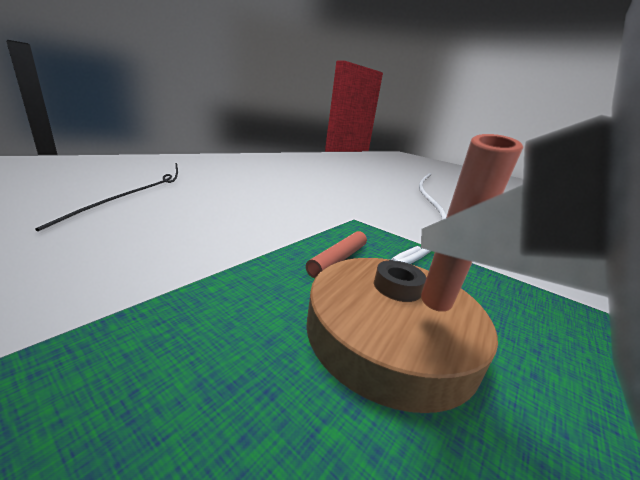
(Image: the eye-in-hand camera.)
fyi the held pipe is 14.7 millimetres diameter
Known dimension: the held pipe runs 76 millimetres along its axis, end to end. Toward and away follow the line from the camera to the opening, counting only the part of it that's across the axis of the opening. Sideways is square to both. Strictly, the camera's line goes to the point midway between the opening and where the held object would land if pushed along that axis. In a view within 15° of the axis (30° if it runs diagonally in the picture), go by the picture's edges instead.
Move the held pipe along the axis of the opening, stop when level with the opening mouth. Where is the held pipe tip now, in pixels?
[434, 306]
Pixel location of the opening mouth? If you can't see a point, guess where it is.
[401, 272]
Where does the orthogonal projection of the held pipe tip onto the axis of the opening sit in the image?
[403, 265]
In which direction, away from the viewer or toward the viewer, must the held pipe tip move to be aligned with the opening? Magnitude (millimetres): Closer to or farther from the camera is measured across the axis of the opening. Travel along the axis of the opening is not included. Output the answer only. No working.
away, 23.7 mm
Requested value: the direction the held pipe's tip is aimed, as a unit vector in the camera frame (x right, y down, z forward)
[0.01, 0.78, 0.63]
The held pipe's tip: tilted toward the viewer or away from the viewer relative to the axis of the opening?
away
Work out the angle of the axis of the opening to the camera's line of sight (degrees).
62 deg
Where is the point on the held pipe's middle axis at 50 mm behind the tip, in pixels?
[470, 211]
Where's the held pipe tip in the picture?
[437, 298]
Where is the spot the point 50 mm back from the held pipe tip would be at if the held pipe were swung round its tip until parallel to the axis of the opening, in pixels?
[472, 198]
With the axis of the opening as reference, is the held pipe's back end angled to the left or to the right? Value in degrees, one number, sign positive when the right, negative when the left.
0
